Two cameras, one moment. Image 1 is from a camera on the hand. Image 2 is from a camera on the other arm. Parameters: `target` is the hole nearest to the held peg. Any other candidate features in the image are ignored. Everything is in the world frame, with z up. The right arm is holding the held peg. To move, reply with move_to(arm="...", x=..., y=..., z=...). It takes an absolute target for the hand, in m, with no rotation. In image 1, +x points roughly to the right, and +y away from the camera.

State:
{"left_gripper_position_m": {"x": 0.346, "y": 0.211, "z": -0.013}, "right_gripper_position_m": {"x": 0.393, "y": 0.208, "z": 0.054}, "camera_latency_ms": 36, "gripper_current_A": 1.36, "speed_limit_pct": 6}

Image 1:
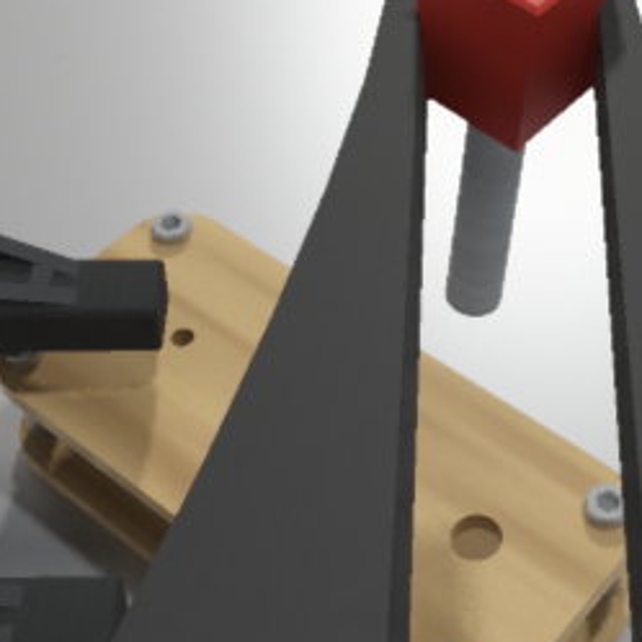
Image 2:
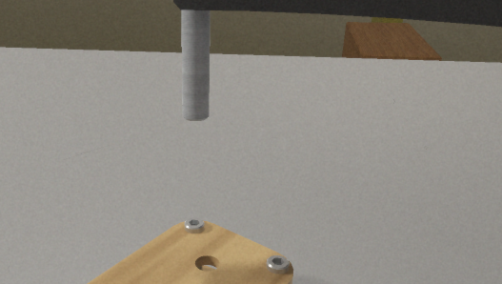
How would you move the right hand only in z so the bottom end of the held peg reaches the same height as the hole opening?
move_to(arm="right", x=0.393, y=0.208, z=0.012)
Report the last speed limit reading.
6%
